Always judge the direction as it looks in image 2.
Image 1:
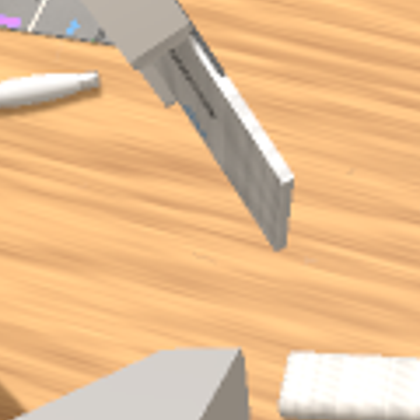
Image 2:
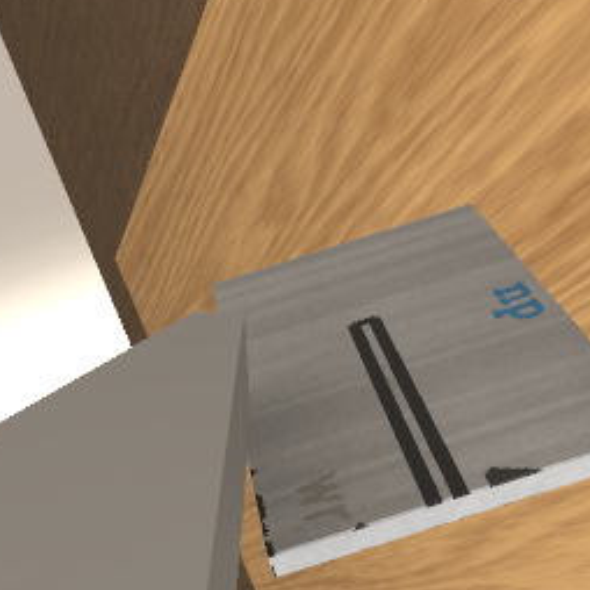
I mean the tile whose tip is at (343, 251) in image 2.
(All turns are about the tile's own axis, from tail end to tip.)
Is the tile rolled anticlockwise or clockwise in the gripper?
Anticlockwise
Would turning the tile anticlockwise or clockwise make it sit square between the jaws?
Clockwise
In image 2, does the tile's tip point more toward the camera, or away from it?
Away
